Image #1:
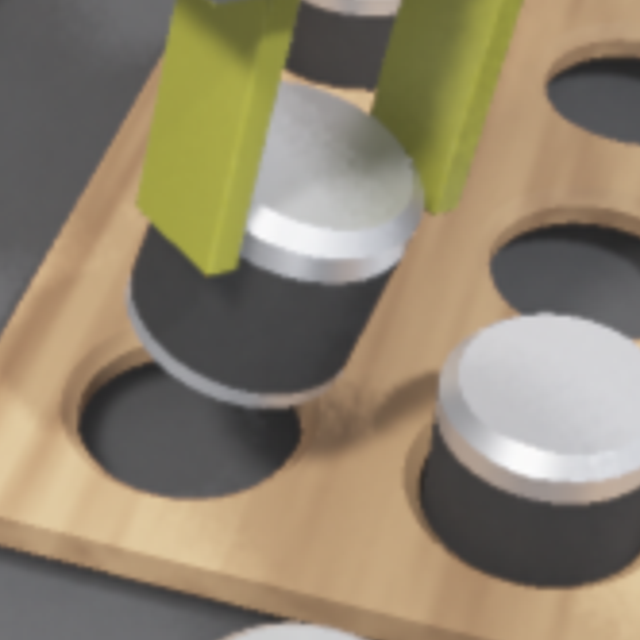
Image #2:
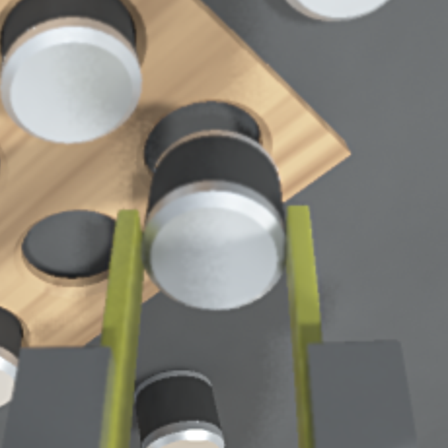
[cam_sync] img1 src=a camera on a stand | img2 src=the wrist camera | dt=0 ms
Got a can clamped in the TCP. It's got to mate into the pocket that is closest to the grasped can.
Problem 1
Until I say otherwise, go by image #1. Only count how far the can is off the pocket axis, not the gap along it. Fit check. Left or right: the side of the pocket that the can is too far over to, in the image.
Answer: Right
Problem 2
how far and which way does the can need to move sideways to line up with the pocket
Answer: 5.0 mm left
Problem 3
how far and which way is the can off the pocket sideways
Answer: 5.0 mm right
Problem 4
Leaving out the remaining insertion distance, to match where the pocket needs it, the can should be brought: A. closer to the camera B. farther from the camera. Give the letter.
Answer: B
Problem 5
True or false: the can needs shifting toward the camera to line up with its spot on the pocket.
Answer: False
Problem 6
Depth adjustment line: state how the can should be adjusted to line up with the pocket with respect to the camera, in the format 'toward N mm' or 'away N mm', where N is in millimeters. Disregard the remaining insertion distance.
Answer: away 6.0 mm
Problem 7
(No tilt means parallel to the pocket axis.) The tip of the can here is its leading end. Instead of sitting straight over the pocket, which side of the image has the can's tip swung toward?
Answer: Left
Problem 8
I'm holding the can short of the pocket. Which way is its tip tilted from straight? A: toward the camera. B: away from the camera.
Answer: B
